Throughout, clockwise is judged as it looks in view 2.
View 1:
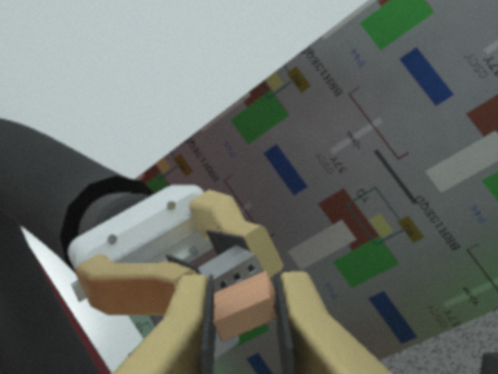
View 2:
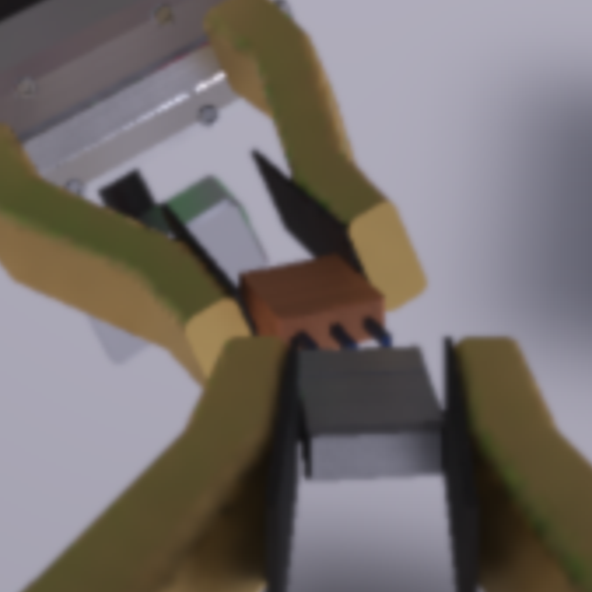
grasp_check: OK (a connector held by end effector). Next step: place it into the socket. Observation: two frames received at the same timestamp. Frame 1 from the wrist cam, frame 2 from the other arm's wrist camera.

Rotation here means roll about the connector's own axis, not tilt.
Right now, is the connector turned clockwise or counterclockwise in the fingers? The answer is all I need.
Clockwise
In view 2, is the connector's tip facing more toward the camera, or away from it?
Toward
